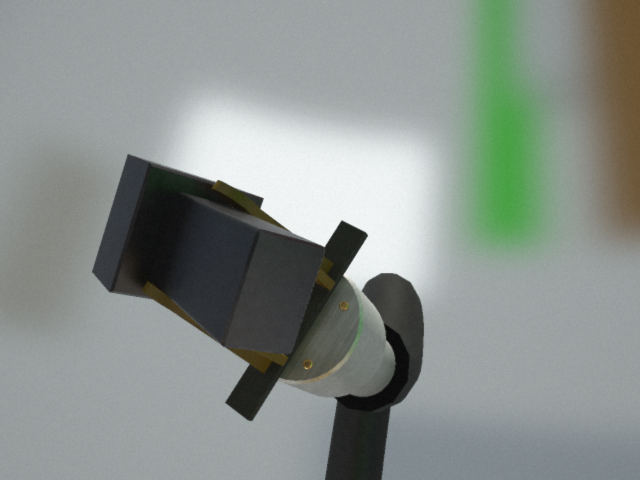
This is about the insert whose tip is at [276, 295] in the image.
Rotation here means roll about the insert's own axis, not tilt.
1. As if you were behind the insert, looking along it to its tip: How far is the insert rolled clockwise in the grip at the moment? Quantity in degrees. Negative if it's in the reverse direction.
19
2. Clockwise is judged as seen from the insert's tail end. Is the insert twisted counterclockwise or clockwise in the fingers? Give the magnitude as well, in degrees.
clockwise, 19°
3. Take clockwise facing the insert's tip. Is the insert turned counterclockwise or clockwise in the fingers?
counterclockwise
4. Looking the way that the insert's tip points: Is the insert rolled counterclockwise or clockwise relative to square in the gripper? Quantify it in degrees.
clockwise, 19°
